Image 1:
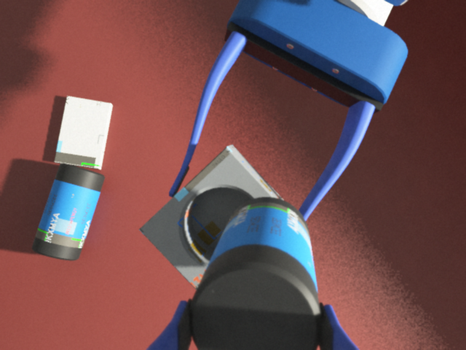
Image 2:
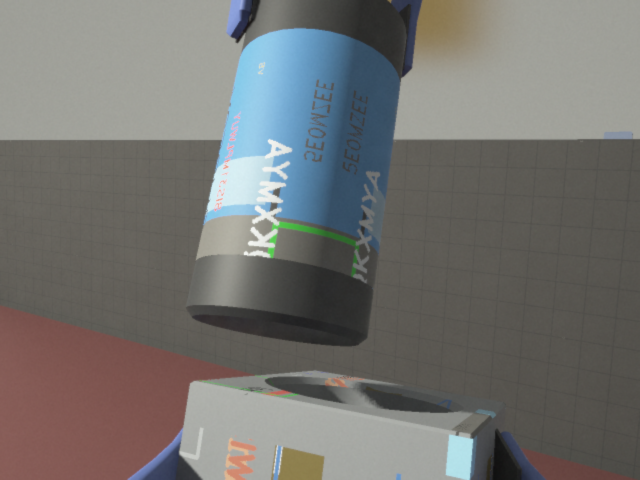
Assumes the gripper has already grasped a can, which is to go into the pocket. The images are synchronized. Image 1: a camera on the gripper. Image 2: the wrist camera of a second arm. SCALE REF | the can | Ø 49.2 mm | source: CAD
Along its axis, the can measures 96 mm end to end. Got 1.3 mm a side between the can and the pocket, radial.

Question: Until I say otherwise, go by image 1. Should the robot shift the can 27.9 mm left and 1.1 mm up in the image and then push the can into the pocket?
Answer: No. Tilt the can's tail end 4° right and 6° up in the image, pivoting on its leading end. Then make that move, and push it straight in.
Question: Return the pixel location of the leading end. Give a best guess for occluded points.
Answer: x=267, y=236
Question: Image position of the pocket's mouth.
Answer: x=222, y=228
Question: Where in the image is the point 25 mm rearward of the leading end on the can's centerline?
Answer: x=264, y=252
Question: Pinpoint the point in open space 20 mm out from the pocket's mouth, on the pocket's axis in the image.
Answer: x=219, y=236
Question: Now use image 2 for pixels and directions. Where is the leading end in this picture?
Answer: x=275, y=331
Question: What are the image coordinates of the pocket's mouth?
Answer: x=362, y=392
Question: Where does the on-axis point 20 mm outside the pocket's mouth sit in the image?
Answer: x=370, y=321
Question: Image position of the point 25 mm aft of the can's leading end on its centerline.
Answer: x=291, y=243
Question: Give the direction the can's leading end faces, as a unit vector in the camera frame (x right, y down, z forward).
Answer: [-0.15, 0.95, -0.26]
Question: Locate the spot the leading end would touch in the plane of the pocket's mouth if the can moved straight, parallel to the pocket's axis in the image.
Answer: x=268, y=384
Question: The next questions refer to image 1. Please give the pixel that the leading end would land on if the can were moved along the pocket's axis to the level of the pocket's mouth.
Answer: x=266, y=230
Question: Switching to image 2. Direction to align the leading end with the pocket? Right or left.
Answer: right
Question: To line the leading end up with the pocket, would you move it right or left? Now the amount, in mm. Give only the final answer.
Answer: 25.8 mm right
